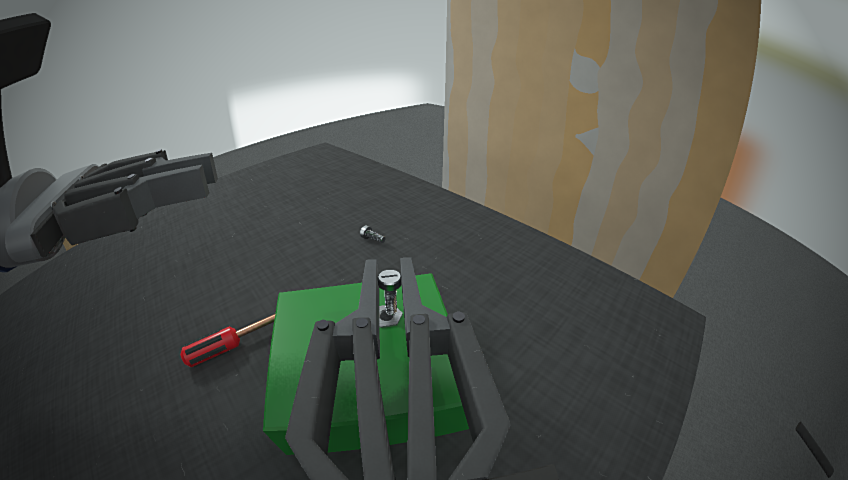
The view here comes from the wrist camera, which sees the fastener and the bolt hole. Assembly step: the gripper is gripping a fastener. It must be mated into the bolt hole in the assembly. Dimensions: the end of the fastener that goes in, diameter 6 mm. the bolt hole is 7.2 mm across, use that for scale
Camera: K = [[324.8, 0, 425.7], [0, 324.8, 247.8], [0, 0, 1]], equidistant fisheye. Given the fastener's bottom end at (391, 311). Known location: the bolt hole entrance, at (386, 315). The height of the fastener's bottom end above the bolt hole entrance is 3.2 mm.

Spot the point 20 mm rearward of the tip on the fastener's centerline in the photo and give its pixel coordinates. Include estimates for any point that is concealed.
(389, 280)
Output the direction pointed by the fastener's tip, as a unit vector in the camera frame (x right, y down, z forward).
[-0.02, 0.84, 0.54]
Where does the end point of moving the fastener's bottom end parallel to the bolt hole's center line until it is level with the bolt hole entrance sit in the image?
(391, 315)
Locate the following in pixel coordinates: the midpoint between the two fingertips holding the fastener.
(389, 271)
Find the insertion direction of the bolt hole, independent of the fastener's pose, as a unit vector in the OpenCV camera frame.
[-0.01, 0.82, 0.58]
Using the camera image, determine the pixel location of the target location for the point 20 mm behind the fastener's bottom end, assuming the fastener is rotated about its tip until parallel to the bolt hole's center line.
(388, 281)
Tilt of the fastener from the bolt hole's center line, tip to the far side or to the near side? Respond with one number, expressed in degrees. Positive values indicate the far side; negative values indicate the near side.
-2
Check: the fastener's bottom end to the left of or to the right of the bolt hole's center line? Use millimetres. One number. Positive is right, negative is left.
2.7
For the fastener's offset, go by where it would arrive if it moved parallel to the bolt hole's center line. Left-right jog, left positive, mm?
2.7 mm
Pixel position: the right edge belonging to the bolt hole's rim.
(393, 314)
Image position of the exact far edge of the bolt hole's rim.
(386, 310)
